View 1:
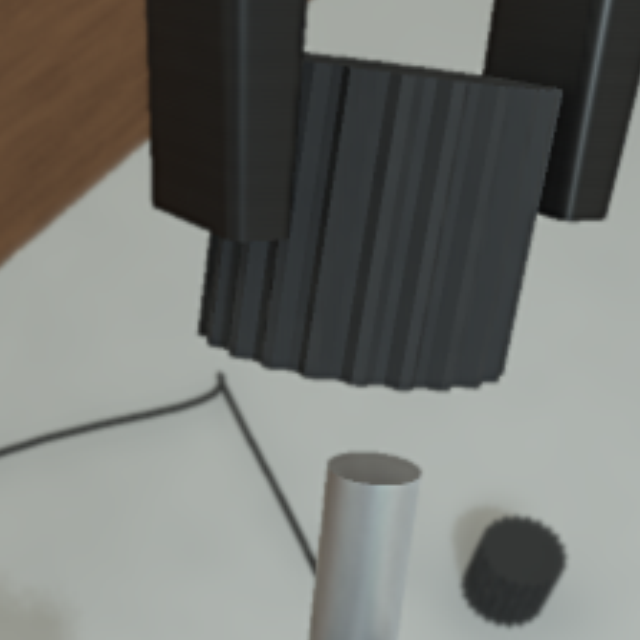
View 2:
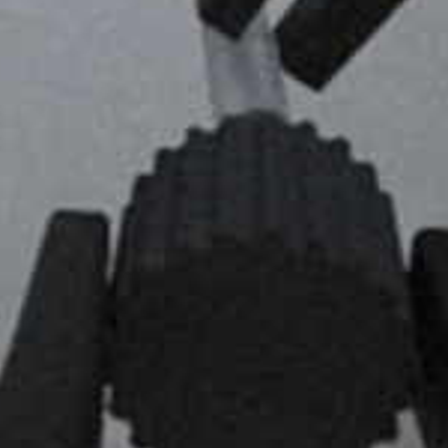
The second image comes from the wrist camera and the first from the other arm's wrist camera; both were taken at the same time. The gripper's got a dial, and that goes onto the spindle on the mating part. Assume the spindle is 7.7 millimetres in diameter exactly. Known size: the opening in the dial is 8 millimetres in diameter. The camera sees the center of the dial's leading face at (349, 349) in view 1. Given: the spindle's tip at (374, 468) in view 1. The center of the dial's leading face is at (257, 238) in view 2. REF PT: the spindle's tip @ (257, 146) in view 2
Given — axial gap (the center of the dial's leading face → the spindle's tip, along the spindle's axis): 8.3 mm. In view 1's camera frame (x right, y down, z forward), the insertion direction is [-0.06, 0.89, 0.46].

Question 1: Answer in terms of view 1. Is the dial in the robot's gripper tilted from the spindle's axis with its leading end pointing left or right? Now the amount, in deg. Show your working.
Leading end at (349, 349)
20 mm back along its center line: (392, 88)
If it were straight, that would be at (378, 88)
The difference has a component of 13.6 px right
At about 13.35 px/mm, that's 13.6 / 13.35 = 1.0 mm
Its tail end leans asin(1.0 / 20) = 3° that way, so its leading end points left
Answer: left, 3°
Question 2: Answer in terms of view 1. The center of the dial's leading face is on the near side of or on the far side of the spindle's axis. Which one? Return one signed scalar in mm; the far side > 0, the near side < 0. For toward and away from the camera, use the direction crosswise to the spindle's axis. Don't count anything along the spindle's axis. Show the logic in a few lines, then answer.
View 1: leading end at (349, 349), spindle at (374, 468)
View 2: leading end at (257, 238), spindle at (257, 146)
Let g be the gap along the axis, d the offset away from view 1's camera, and s the offset to the right in view 1
s ≈ -3.1 mm
In view 1 it looks 9.3 mm out along the axis: 0.94 g + 0.34 d = 9.3
In view 2 it looks -1.6 mm across the axis (right is positive): -0.79 d - 0.62 s = -1.6
Solving: g = 8.3 mm, d = 4.5 mm
Answer: 4.5
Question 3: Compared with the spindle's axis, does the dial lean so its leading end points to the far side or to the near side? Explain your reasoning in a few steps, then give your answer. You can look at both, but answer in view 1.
If it were straight, the dial would be seen about 74° from end-on
It's seen about 78° from end-on
Its tail end leans 78 - 74 = 4° to the far side, so its leading end points to the near side
Answer: near side
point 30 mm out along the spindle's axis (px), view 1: (423, 73)
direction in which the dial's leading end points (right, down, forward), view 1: [-0.12, 0.91, 0.41]
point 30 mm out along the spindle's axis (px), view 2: (289, 309)
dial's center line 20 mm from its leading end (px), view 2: (257, 361)
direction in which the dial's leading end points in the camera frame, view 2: [0.10, -0.45, 0.89]
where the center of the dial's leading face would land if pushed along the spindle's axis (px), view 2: (250, 198)
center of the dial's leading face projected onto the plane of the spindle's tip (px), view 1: (338, 446)
